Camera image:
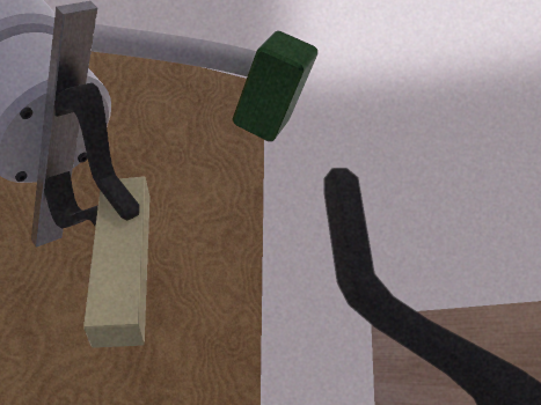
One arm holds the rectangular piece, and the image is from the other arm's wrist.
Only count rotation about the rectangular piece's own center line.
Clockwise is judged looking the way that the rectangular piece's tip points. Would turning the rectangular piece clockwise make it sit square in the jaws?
no
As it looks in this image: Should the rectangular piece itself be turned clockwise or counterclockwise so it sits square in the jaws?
clockwise
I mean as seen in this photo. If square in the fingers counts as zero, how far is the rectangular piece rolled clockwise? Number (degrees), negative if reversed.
-20
